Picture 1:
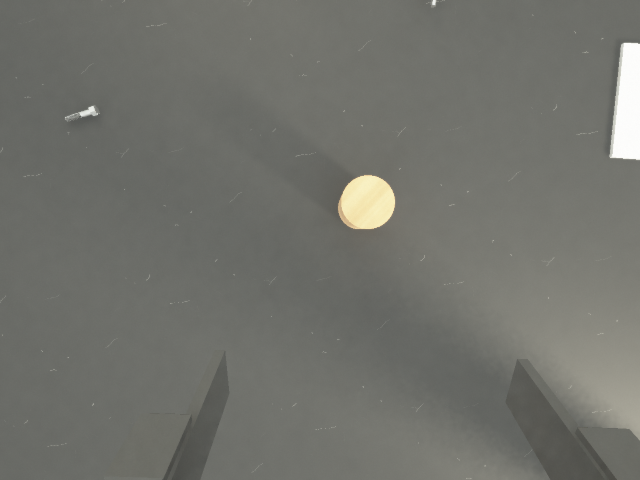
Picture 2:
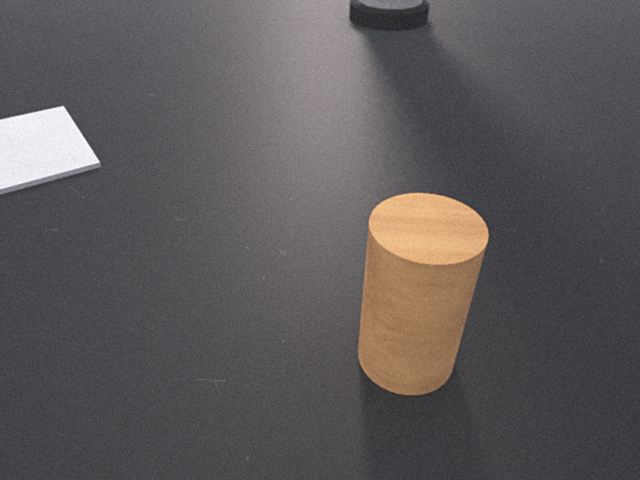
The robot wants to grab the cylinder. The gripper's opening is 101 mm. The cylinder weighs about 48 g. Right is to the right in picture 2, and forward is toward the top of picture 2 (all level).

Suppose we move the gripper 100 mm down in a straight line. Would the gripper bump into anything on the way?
No
